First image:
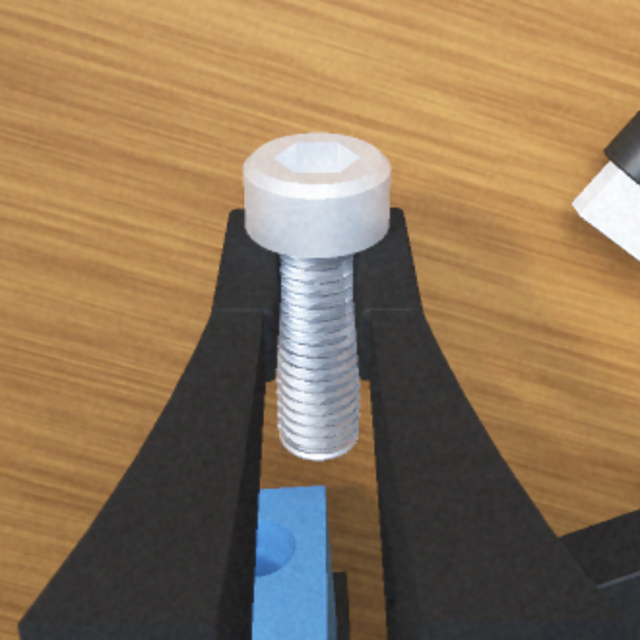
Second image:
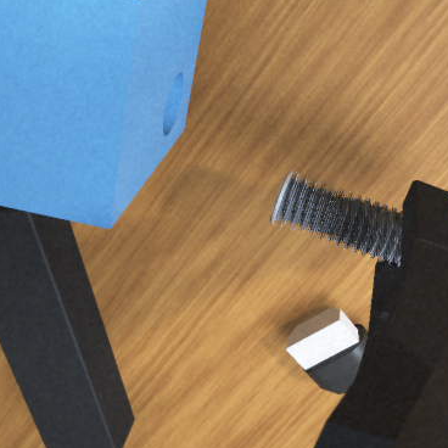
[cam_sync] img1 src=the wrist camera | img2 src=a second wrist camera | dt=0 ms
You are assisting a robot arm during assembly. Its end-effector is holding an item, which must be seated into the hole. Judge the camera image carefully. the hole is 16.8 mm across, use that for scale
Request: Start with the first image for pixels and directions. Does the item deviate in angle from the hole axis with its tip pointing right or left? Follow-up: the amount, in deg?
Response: 3° left
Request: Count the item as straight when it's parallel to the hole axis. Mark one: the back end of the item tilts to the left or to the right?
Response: right
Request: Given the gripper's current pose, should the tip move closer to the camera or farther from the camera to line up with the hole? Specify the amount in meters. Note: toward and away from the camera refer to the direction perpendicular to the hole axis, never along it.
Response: 0.0073 m farther
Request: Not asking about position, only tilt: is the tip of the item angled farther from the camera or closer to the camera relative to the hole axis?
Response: farther
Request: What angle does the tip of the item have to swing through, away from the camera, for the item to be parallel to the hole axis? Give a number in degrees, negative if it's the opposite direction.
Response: -6
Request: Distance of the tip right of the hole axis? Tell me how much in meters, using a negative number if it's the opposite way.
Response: 0.0148
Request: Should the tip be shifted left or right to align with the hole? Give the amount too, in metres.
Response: 0.0148 m left
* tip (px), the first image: (318, 434)
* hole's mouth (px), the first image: (256, 548)
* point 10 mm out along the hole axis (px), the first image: (252, 509)
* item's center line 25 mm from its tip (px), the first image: (318, 325)
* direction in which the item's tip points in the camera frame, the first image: [0.01, 0.91, 0.42]
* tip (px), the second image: (279, 196)
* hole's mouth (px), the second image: (173, 104)
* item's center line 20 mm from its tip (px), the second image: (349, 221)
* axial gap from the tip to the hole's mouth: 0.0312 m
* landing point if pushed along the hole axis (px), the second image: (158, 166)
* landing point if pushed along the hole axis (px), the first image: (329, 563)
